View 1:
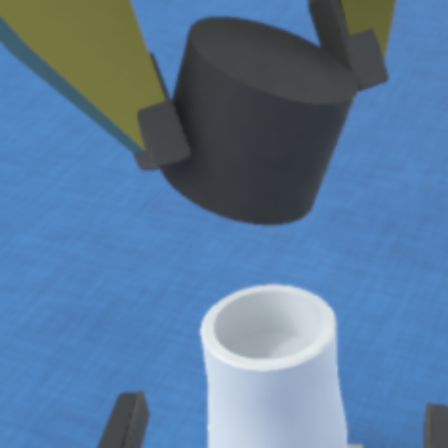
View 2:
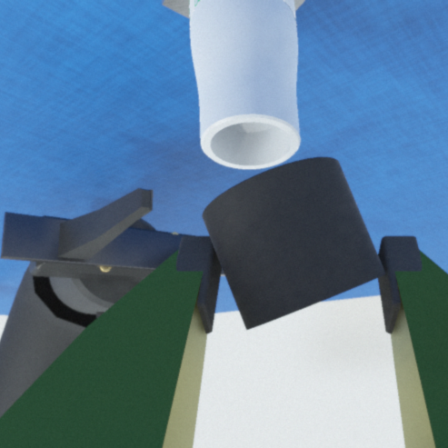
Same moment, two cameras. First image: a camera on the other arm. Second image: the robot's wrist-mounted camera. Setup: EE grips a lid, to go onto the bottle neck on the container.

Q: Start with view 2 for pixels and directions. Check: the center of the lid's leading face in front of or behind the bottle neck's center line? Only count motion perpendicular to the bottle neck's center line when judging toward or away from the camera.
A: in front
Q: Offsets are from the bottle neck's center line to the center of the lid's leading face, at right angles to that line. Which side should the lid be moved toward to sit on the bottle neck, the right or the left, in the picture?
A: left
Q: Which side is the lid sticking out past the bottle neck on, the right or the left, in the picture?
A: right
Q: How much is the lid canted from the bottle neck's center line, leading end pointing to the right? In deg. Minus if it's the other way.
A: -18
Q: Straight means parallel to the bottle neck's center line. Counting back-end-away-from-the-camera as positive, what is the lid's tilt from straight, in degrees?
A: 10 degrees
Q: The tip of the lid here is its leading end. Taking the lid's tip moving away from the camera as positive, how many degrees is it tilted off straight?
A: -10°
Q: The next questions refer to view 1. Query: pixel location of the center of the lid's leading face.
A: x=237, y=178
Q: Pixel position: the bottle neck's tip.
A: x=268, y=323
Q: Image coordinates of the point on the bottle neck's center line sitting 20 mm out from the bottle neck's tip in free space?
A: x=262, y=244
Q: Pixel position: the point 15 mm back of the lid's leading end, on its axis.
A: x=257, y=116
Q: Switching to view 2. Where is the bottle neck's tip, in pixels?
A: x=251, y=145
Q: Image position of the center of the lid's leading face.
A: x=271, y=191
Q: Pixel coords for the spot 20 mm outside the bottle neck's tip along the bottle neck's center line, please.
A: x=255, y=209
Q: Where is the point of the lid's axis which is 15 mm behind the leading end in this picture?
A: x=295, y=250
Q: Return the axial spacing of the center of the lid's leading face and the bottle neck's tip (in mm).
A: 24
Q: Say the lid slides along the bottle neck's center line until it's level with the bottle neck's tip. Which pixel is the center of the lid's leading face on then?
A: x=264, y=102
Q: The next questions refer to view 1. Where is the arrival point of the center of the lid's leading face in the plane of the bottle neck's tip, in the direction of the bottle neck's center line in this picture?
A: x=246, y=271
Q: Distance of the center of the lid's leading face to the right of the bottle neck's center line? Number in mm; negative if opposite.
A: -4
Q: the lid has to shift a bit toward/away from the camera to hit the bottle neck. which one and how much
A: toward, 20 mm
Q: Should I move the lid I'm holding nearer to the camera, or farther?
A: I should move it nearer.
